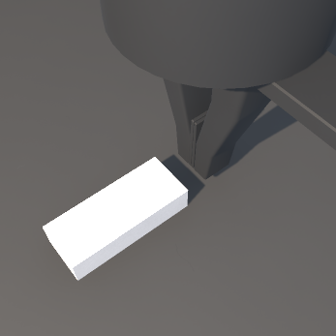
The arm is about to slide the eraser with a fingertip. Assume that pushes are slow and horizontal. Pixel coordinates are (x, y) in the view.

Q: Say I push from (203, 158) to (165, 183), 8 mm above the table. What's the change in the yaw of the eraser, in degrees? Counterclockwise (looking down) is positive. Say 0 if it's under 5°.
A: 0
